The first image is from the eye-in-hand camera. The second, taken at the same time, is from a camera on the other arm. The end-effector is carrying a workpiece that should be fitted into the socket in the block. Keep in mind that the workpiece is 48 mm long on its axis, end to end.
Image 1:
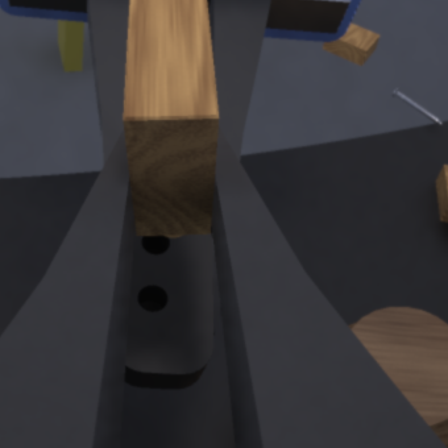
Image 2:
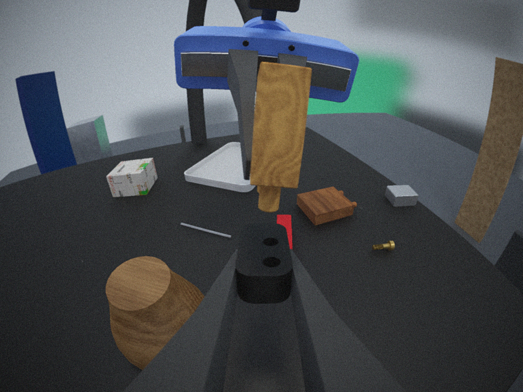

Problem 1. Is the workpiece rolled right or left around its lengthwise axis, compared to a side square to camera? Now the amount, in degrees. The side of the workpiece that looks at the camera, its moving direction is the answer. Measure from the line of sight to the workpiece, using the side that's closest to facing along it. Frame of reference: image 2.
6 deg right

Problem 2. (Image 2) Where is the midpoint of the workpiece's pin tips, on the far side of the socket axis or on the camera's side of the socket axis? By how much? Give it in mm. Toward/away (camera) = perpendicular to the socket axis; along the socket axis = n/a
6.4 mm to the camera's side

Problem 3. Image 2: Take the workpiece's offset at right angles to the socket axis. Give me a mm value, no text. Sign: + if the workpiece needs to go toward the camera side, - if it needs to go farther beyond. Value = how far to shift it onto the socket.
-6.4

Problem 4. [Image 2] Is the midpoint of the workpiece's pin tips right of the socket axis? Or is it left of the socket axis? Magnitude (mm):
1.8 mm left

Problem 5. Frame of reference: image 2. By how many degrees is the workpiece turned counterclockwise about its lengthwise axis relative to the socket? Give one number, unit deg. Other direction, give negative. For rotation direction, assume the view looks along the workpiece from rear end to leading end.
2

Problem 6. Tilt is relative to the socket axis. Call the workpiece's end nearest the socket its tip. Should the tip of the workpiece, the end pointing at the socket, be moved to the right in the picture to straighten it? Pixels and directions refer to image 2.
Yes

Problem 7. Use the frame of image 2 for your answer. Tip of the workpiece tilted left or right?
Left
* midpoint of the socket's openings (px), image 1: (154, 269)
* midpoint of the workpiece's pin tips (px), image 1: (172, 194)
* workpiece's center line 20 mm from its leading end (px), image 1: (171, 141)
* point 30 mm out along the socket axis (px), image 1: (163, 212)
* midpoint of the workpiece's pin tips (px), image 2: (266, 200)
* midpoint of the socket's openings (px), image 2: (271, 251)
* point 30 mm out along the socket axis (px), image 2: (271, 189)
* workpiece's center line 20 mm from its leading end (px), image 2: (272, 148)
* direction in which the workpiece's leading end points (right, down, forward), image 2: [-0.09, 0.93, 0.35]
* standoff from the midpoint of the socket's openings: 27.8 mm
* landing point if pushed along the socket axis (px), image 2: (266, 259)
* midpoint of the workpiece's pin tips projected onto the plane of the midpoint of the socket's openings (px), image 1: (162, 249)

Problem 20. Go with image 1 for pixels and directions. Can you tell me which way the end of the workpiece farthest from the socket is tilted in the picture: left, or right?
Left

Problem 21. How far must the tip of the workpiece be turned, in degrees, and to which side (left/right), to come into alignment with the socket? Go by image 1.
6 degrees, left
